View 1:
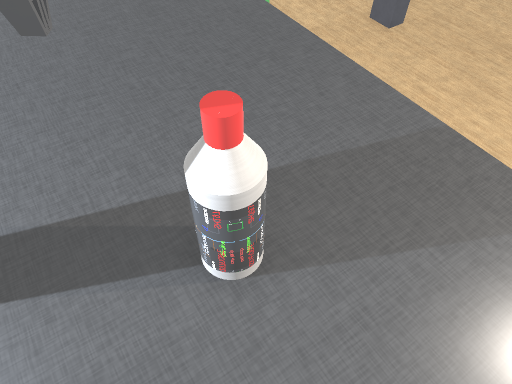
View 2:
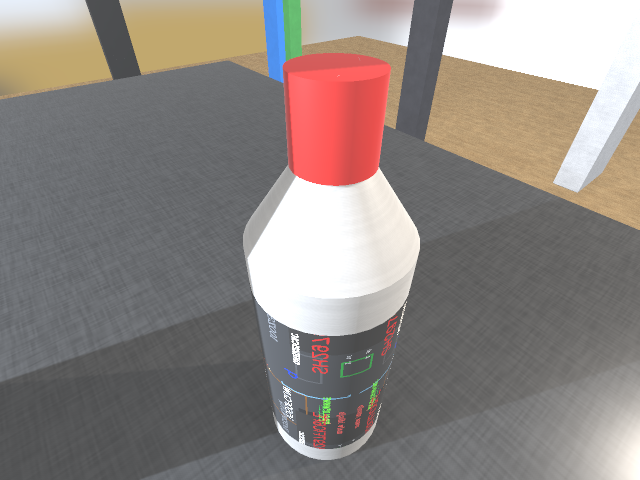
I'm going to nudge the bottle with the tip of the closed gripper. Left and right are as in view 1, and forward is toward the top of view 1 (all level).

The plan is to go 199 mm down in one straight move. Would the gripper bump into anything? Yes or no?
No
